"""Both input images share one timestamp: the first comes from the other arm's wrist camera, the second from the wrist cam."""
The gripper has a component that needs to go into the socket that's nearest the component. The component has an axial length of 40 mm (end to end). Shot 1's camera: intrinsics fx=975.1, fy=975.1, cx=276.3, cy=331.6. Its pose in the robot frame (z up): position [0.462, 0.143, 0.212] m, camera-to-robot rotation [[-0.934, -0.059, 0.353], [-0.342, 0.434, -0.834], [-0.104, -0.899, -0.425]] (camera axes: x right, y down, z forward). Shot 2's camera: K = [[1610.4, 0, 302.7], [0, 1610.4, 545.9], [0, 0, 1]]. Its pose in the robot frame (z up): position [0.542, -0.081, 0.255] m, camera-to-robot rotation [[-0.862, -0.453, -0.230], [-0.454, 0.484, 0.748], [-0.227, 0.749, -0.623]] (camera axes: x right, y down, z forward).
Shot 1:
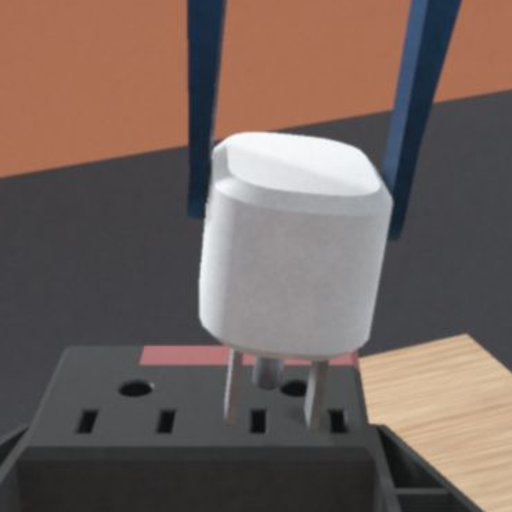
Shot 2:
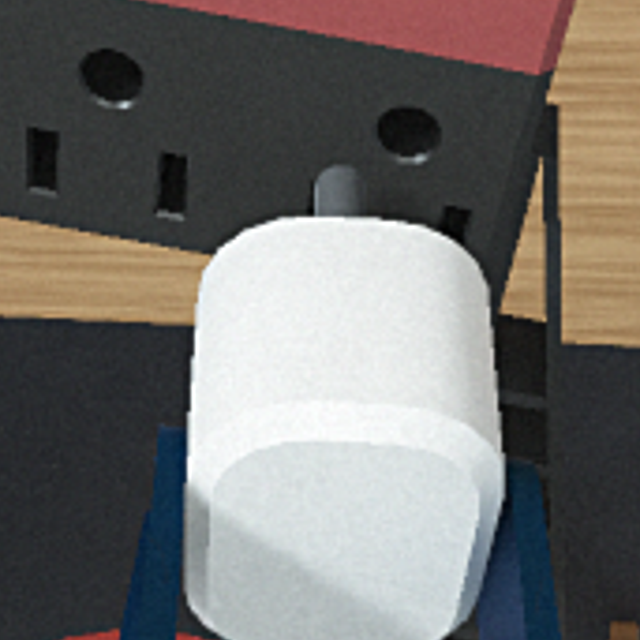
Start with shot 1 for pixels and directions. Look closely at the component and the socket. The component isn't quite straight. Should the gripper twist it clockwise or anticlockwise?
clockwise
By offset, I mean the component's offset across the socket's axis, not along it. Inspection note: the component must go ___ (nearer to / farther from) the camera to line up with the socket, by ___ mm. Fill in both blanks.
Farther from, 4.3 mm
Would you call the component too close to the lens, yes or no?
Yes
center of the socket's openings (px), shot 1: [297, 405]
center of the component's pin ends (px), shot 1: [268, 402]
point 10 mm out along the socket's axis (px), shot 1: [298, 350]
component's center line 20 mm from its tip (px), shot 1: [283, 287]
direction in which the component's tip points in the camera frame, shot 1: [-0.12, 0.90, 0.43]
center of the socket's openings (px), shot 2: [396, 185]
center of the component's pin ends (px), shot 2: [336, 231]
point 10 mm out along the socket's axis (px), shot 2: [386, 255]
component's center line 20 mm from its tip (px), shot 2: [337, 383]
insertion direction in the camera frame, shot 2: [0.13, -0.77, 0.62]
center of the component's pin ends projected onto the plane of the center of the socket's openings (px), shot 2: [339, 211]
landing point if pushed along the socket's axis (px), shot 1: [268, 418]
